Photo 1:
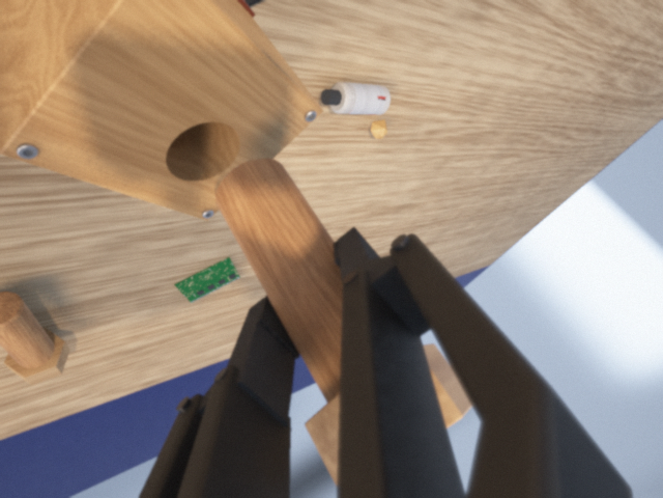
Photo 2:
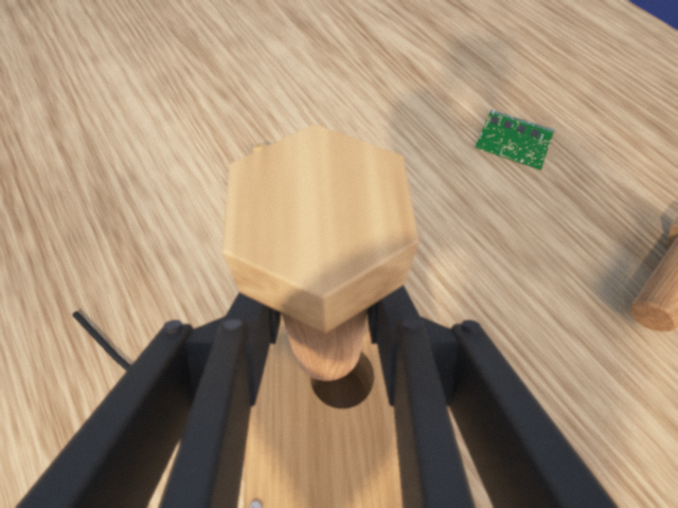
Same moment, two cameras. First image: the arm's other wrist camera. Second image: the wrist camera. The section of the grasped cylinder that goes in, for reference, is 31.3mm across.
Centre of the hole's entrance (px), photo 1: (204, 153)
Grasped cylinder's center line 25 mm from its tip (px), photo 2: (325, 328)

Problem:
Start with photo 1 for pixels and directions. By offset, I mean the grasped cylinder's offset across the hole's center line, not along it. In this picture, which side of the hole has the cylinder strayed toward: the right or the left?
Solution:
It has strayed toward the right.

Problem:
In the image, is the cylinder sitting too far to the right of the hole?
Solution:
Yes
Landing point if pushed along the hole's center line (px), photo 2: (326, 359)
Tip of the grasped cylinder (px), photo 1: (249, 184)
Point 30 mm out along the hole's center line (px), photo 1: (233, 206)
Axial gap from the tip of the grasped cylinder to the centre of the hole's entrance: 21 mm
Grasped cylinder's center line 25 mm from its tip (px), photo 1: (277, 230)
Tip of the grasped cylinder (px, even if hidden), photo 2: (326, 347)

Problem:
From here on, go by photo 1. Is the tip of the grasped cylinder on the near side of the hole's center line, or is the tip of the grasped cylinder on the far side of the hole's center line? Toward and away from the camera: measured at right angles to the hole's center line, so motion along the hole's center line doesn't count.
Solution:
Far side

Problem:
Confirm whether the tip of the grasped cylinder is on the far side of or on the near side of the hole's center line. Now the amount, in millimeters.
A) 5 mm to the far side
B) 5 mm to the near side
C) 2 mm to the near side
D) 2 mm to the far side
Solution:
A
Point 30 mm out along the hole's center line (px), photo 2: (343, 358)
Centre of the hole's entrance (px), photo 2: (342, 375)
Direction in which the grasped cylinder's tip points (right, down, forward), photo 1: [-0.50, -0.77, 0.39]

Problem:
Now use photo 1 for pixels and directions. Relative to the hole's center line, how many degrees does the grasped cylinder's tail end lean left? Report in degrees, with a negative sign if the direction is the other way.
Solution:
-1
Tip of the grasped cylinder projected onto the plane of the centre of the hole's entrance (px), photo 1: (228, 149)

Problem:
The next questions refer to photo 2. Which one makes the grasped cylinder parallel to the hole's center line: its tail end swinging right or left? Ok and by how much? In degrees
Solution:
Right, 1 degree
